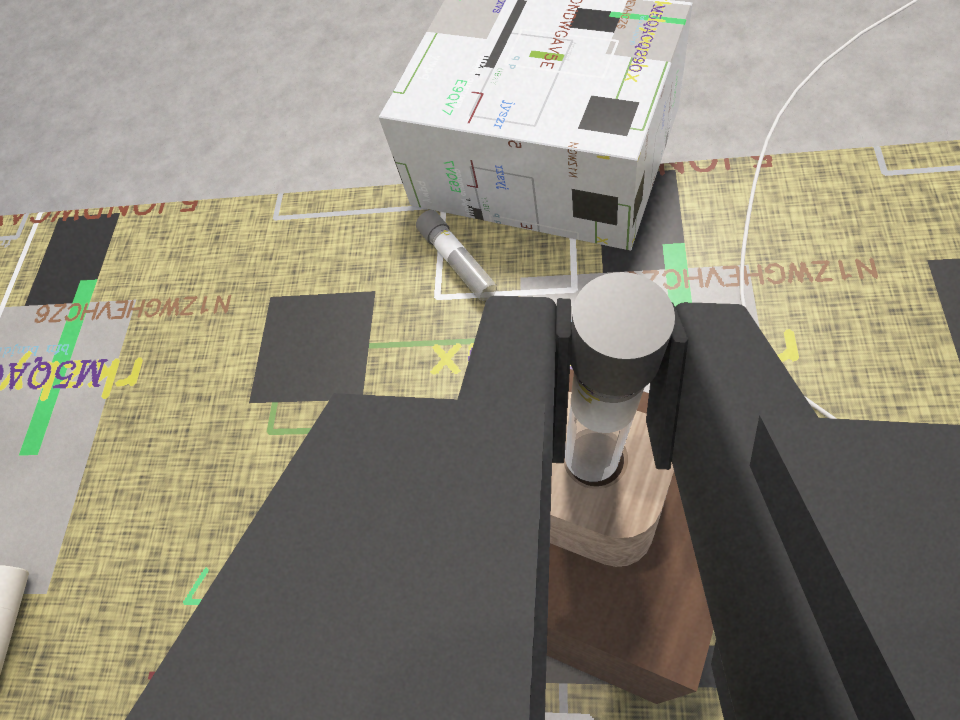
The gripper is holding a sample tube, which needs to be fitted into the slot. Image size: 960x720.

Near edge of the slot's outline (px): (595, 485)

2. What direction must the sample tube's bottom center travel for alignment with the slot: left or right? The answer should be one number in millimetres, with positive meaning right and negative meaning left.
0.8

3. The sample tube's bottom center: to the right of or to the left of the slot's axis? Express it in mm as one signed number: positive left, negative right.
0.8

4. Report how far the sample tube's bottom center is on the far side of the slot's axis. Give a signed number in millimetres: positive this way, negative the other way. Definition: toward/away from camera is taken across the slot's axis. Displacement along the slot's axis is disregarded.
-0.4
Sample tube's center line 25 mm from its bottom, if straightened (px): (590, 412)
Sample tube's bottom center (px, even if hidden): (591, 456)
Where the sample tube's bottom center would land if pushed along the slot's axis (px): (591, 459)
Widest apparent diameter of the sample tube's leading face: 50 px
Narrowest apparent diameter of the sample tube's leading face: 46 px
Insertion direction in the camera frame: [0.15, 0.46, 0.88]

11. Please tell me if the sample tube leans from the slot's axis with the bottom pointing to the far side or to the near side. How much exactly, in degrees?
0°
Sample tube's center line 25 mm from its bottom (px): (601, 413)
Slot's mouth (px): (595, 457)

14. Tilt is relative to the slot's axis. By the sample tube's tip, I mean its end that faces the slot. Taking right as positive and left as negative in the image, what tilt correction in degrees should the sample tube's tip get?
5°

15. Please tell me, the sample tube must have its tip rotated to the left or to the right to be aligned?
To the right.
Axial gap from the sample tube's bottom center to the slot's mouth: 1.9 mm
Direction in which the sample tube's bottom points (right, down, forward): [0.07, 0.45, 0.89]
